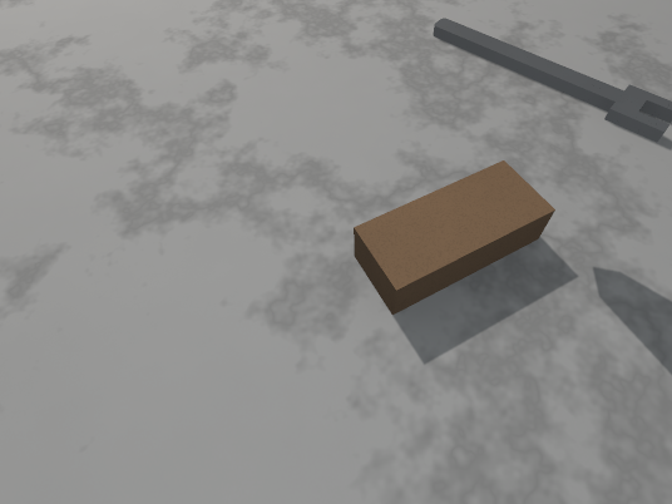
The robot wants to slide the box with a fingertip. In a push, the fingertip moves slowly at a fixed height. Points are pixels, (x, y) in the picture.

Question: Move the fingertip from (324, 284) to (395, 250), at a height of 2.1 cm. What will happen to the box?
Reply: It slides along with almost no turn.
